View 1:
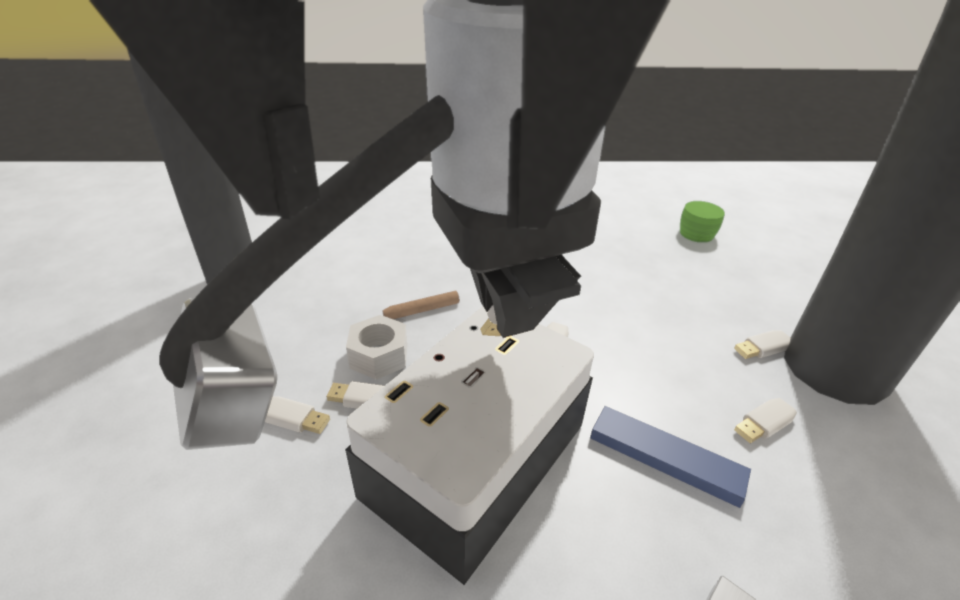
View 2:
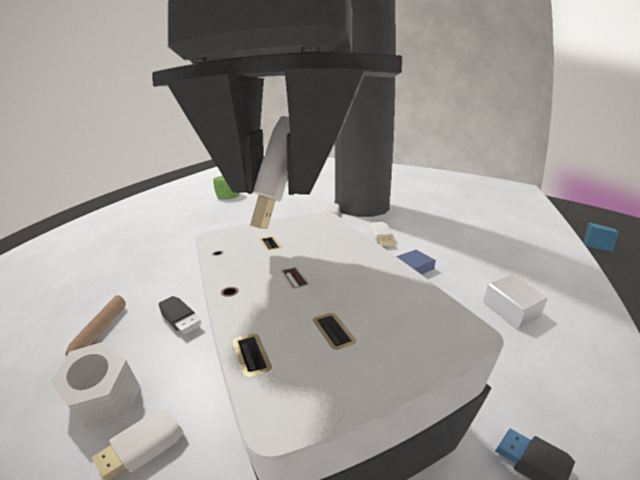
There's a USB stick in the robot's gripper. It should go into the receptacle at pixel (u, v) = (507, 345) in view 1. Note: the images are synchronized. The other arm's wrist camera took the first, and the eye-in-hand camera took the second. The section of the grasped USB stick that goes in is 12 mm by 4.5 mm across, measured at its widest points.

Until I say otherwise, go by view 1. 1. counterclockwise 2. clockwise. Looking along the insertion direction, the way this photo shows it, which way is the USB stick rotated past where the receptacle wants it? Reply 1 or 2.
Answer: 2
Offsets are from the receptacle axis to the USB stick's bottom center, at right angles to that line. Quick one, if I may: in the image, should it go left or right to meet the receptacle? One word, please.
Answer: right
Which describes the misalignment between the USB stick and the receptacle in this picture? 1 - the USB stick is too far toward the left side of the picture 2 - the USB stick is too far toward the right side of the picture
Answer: 1
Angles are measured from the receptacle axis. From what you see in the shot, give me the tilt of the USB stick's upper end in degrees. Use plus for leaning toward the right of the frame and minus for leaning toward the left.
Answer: 27°
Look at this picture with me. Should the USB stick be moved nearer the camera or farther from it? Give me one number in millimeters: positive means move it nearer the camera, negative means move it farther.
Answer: -4 mm
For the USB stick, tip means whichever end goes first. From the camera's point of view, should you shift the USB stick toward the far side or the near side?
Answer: The far side
